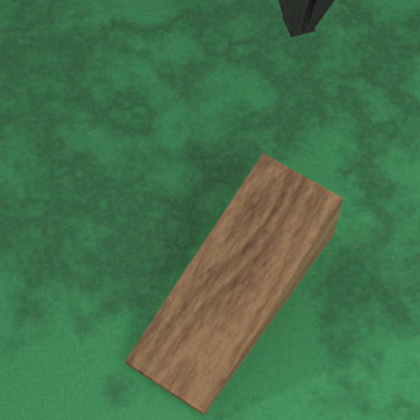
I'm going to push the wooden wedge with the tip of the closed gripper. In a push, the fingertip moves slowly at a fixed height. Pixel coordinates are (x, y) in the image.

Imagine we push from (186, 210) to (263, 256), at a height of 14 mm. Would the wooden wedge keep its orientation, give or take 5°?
No.
